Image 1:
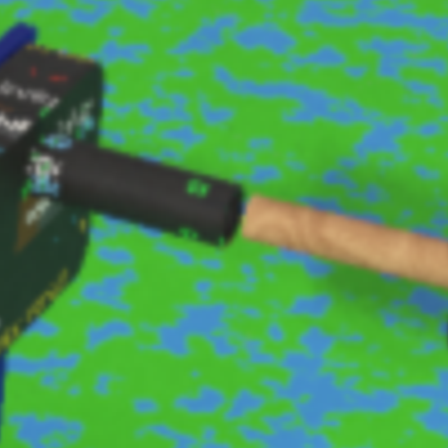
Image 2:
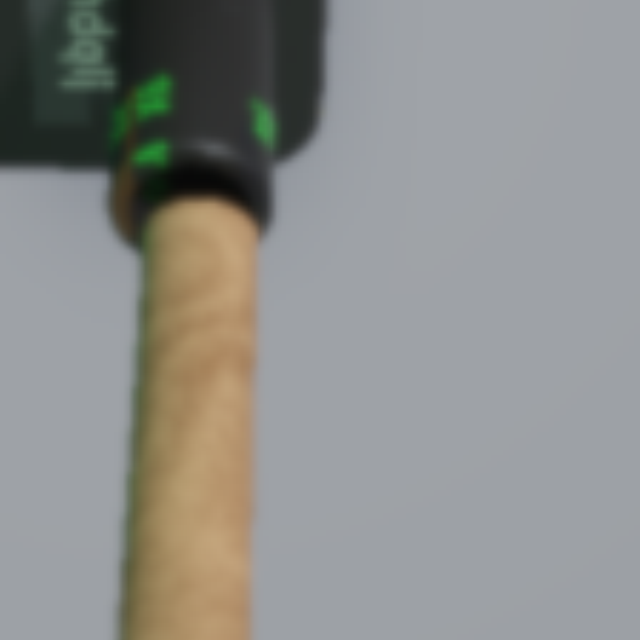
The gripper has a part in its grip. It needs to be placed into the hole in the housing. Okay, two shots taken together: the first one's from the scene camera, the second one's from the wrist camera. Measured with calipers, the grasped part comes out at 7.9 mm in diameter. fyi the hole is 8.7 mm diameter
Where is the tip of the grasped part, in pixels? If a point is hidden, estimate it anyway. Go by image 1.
(249, 216)
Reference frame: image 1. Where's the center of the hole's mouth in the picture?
(233, 217)
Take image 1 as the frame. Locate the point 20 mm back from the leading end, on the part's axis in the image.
(361, 243)
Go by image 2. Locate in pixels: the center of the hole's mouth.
(190, 210)
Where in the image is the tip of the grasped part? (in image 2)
(200, 240)
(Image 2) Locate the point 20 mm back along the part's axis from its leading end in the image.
(189, 483)
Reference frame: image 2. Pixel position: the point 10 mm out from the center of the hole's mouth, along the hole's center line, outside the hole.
(188, 312)
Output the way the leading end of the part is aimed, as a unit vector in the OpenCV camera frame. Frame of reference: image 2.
[0.04, -0.67, 0.74]
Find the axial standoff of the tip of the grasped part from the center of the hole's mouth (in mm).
2.6
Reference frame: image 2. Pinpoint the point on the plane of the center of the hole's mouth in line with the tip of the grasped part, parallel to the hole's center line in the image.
(200, 214)
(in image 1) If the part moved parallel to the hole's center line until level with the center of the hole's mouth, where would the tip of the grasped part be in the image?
(234, 212)
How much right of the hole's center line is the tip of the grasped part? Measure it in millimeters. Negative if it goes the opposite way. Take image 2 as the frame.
0.7
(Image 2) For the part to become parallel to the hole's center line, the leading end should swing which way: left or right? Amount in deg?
1 degree left
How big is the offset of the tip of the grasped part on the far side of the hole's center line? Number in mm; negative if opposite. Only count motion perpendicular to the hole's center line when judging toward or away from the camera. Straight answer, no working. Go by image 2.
0.4
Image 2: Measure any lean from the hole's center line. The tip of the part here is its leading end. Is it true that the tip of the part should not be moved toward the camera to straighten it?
Yes
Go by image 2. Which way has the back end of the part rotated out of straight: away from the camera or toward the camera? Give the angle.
Away from the camera, 6°
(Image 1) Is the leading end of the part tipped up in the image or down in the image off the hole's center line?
Down
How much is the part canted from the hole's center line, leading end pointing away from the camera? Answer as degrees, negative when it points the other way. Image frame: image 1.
-6
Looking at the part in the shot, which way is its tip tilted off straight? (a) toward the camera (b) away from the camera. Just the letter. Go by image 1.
a
